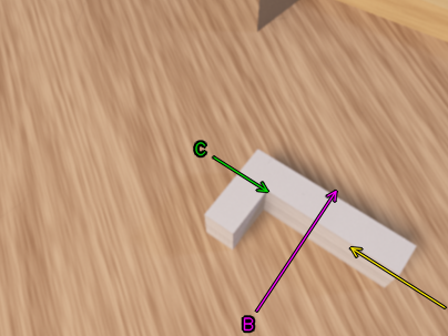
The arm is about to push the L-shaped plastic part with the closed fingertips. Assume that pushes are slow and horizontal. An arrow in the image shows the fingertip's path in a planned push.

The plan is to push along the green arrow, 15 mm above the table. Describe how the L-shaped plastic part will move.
It slides along with almost no turn.
